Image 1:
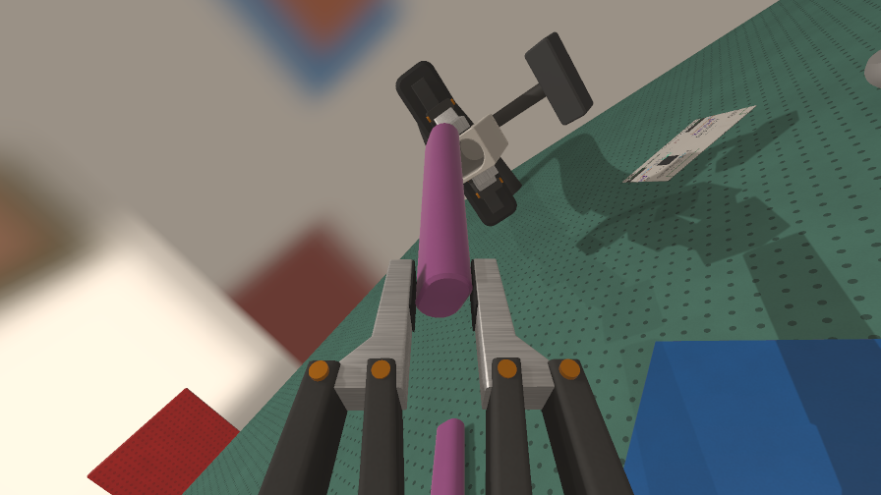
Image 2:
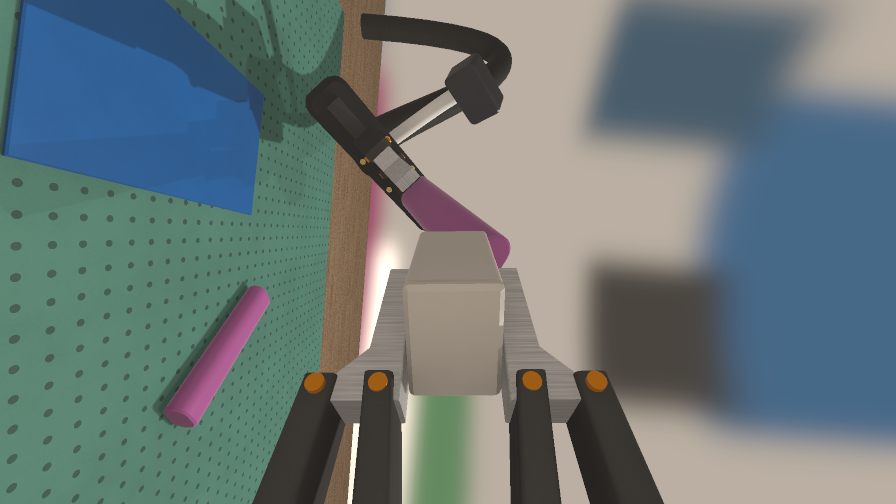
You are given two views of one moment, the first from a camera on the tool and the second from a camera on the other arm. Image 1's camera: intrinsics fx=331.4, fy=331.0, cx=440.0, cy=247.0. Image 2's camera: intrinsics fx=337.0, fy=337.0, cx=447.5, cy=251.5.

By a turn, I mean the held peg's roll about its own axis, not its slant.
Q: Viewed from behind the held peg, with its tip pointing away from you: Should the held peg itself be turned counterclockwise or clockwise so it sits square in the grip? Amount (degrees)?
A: 20° counterclockwise

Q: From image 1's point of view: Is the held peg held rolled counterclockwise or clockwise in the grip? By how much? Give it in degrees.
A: 20° clockwise

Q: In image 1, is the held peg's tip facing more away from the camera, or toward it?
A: away

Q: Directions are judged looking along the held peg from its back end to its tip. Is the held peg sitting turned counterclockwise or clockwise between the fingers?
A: clockwise
